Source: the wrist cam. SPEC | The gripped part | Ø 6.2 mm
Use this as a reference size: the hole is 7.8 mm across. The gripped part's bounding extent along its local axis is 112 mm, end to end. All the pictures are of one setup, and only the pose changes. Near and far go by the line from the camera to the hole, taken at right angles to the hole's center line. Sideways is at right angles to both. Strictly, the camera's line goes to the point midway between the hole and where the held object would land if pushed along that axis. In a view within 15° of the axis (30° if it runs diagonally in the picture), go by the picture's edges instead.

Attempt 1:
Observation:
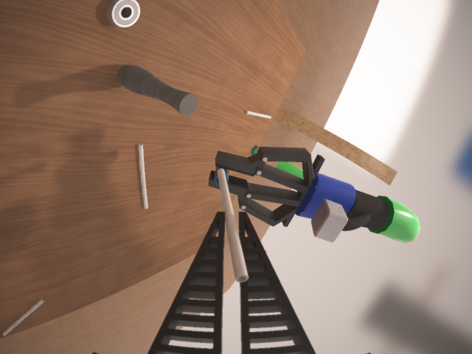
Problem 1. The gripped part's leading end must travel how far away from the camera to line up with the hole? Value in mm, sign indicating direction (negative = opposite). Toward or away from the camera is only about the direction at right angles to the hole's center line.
12.7

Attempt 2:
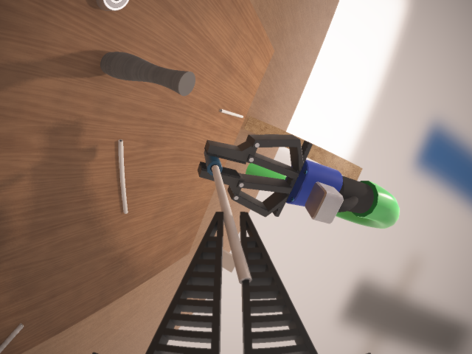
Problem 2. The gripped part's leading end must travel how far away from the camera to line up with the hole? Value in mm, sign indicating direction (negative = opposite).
1.8

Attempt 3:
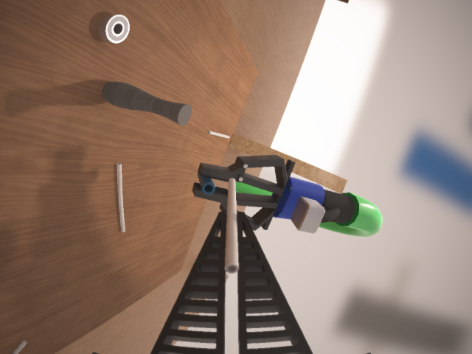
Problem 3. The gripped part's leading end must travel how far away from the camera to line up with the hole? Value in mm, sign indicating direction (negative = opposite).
5.4
